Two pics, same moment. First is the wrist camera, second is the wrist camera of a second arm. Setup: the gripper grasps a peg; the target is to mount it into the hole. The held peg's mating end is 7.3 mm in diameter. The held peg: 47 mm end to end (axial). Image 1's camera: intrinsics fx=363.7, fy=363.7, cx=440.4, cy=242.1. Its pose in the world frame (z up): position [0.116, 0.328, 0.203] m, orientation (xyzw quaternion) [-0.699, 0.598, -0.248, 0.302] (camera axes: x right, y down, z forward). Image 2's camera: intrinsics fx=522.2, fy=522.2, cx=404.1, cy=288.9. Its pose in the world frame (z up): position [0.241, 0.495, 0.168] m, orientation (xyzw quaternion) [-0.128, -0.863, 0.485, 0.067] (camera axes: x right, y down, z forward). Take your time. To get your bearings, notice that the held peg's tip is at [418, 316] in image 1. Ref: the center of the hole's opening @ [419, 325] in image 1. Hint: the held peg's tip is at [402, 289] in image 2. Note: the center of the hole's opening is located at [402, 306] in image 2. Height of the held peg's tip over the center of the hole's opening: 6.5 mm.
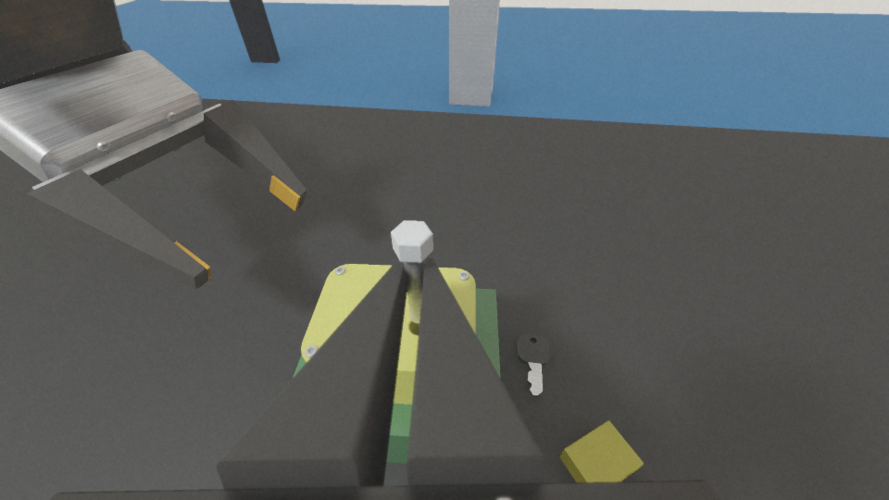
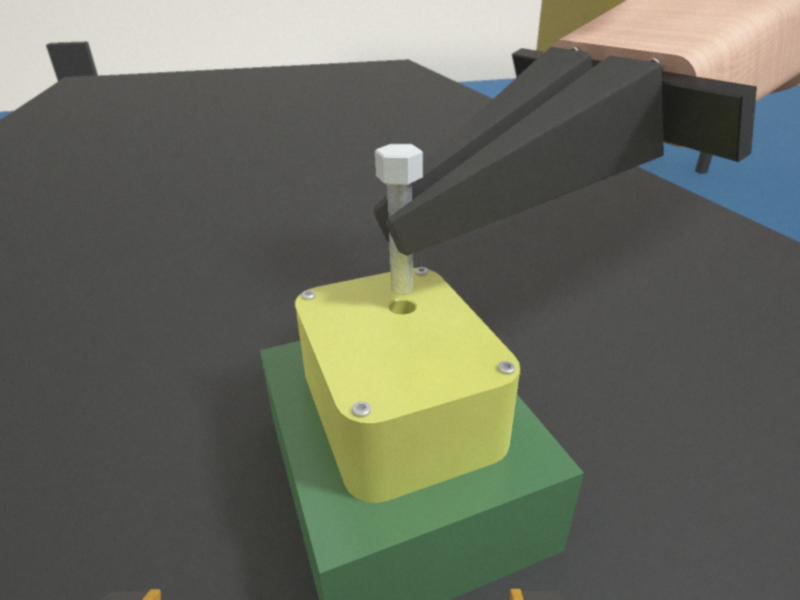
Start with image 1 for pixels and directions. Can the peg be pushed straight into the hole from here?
Yes. It's lined up and straight, so guide it straight in.
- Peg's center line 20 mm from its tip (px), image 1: [416, 285]
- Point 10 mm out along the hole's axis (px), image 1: [418, 311]
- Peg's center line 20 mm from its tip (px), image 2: [400, 235]
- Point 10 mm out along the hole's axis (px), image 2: [401, 280]
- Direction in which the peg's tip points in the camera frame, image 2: [0.02, 0.85, 0.52]
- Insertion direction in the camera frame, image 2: [0.01, 0.85, 0.52]
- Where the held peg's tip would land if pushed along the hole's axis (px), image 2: [402, 306]
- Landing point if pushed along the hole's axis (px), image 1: [419, 325]
